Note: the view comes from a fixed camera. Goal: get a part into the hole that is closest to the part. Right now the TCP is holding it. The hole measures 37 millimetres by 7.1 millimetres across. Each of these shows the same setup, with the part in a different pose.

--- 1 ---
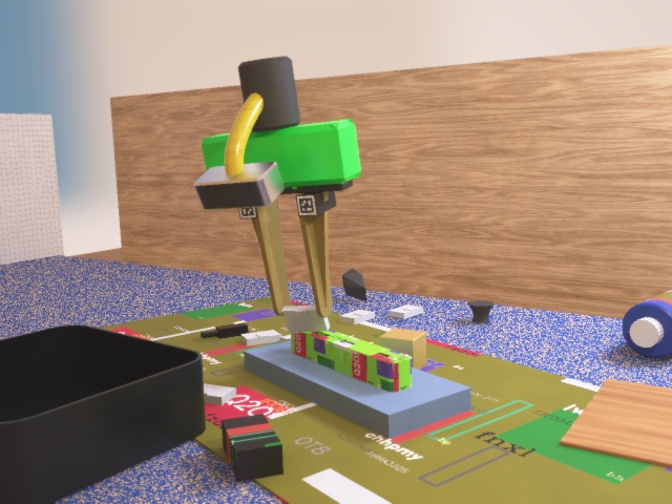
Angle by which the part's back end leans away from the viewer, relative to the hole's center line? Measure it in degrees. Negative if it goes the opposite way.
-19

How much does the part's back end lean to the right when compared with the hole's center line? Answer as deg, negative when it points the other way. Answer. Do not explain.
-13

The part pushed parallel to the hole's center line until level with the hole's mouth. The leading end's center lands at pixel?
[309, 333]

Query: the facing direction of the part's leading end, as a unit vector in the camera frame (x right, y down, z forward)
[0.24, 0.85, 0.47]

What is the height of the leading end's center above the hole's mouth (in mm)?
3.3 mm

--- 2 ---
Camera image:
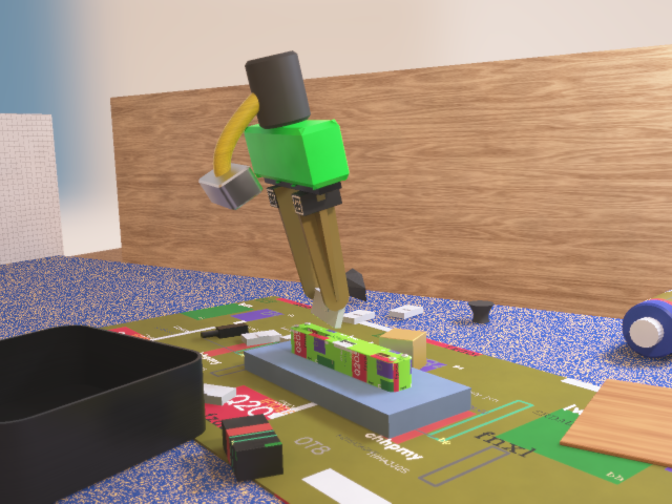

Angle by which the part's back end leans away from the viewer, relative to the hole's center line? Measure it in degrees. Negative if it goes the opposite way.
-5

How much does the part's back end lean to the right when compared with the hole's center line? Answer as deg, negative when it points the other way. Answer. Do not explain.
+14

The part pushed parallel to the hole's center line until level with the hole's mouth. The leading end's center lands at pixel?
[325, 330]

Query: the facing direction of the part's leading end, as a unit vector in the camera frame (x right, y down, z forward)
[-0.21, 0.95, 0.24]

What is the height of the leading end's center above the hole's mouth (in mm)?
8.8 mm

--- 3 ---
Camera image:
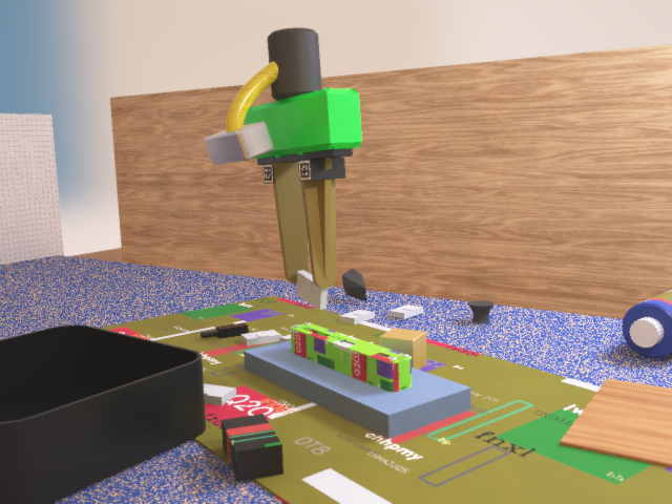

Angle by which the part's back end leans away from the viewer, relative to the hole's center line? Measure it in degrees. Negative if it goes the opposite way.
-11

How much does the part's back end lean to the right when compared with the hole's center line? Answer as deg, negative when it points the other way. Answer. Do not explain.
+5

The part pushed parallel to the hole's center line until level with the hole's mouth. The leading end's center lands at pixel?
[312, 330]

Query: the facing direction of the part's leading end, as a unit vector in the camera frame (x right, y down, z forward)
[-0.06, 0.94, 0.34]

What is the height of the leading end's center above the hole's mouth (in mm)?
25.9 mm

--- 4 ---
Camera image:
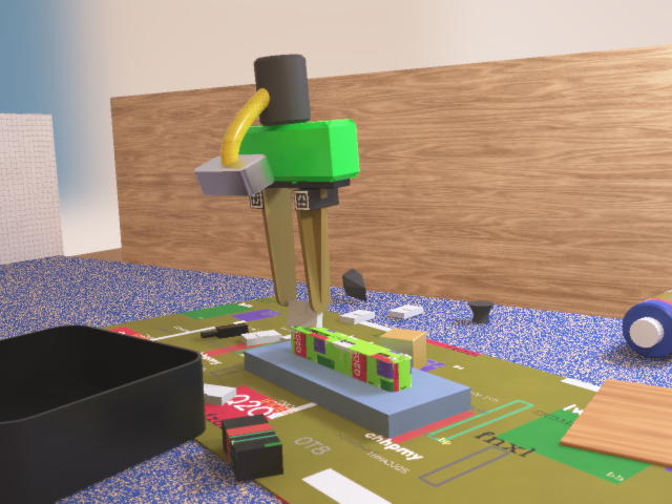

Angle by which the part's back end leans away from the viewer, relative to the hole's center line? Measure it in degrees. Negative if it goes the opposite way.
+13

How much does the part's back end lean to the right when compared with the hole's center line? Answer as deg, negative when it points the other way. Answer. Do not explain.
+5

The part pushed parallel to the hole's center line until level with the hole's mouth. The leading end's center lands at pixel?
[304, 332]

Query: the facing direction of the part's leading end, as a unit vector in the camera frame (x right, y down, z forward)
[-0.05, 1.00, -0.07]

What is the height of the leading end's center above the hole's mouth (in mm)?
4.8 mm

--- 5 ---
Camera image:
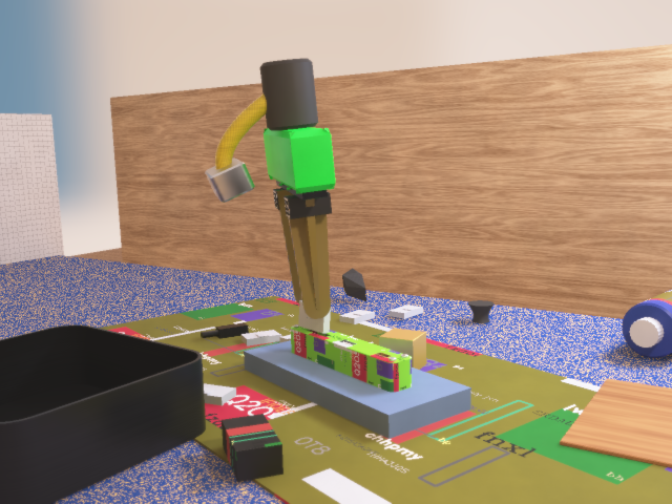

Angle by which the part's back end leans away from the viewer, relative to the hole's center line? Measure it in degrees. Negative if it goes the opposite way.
+5

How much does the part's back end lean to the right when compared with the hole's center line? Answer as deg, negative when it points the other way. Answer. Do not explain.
+5

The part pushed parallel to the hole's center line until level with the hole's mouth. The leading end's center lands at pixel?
[313, 331]

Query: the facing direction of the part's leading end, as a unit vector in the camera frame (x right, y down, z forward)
[-0.06, 1.00, 0.08]

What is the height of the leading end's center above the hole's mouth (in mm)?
1.2 mm

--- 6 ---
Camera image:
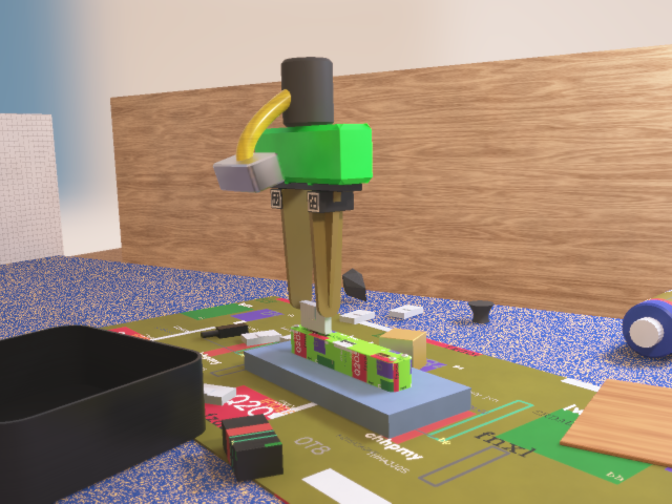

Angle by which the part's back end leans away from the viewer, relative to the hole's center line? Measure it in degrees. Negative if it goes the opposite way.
0

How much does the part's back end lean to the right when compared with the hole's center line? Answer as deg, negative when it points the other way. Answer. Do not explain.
0

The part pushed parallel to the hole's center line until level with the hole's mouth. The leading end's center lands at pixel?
[316, 331]

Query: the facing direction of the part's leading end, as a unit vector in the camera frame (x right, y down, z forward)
[0.03, 0.99, 0.16]

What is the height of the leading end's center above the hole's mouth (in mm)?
1.8 mm
